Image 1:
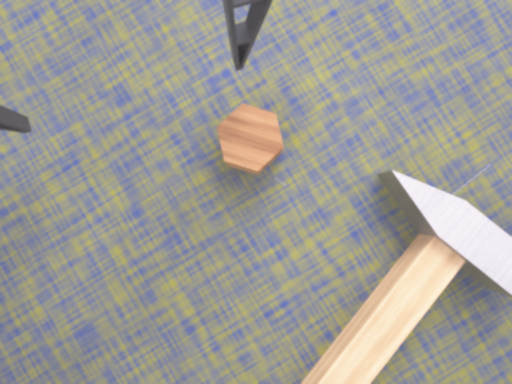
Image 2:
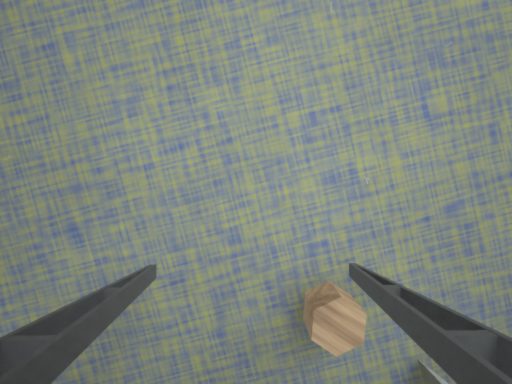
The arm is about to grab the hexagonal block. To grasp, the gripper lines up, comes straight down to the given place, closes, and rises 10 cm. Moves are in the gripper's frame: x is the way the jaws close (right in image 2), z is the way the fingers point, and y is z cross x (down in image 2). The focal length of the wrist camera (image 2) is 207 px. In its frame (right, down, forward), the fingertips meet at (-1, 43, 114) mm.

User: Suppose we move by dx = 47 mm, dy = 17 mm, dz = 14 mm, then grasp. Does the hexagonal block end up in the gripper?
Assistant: No

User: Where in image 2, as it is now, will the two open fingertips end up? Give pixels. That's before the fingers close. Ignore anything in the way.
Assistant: (243, 287) and (412, 286)

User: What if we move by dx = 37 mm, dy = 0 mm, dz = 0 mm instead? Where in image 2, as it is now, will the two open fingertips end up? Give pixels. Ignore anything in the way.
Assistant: (223, 270) and (414, 269)
